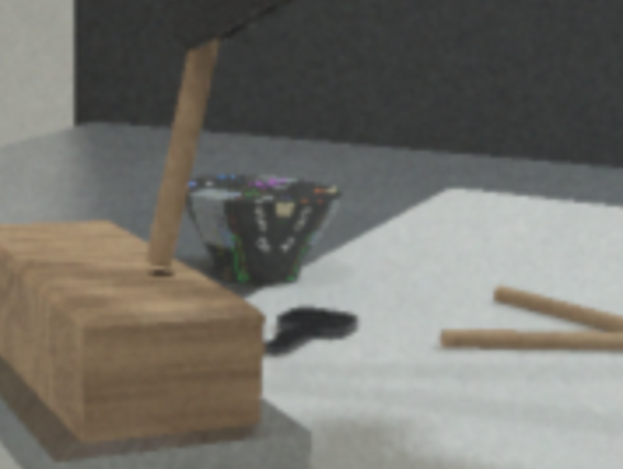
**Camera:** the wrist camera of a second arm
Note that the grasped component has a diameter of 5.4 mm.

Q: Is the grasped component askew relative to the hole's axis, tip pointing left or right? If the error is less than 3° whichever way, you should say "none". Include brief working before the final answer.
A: Tip at (158, 264)
30 mm back along its center line: (189, 116)
If it were straight, that would be at (161, 112)
The difference has a component of 28.6 px right
At about 5.12 px/mm, that's 28.6 / 5.12 = 5.6 mm
Its rear end leans asin(5.6 / 30) = 11° that way, so its tip points left
Final answer: Left
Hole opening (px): (161, 273)
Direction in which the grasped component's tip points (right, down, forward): [-0.23, 0.95, 0.22]
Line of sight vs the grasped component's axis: 84°
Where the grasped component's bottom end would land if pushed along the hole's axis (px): (158, 272)
